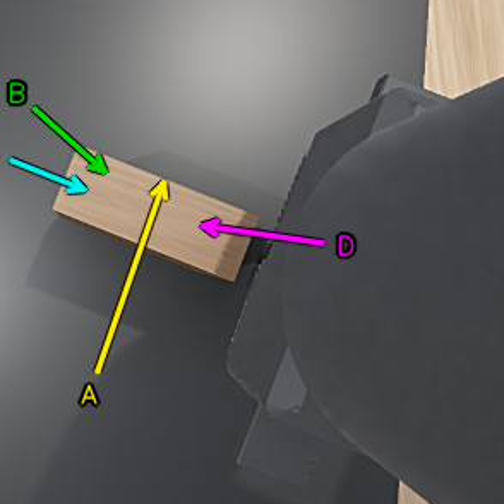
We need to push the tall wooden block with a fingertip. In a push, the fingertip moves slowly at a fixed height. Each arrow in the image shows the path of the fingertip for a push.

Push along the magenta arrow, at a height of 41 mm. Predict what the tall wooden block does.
It slides along with almost no turn.
